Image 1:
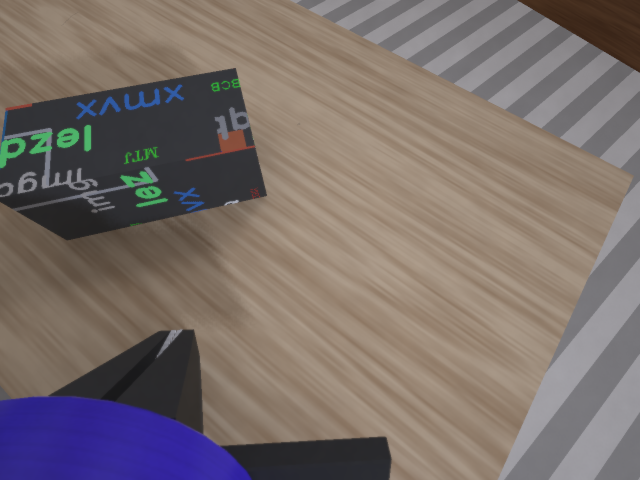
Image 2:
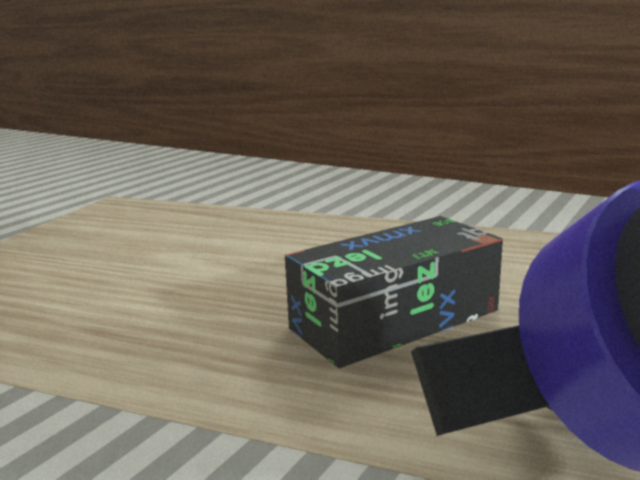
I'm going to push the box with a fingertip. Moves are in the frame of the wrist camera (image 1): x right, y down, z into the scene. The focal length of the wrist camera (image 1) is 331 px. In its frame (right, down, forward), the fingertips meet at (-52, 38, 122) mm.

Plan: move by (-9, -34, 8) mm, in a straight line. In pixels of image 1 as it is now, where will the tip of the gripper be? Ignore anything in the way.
(164, 250)

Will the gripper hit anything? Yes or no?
No

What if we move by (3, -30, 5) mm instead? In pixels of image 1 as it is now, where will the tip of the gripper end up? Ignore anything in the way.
(193, 259)
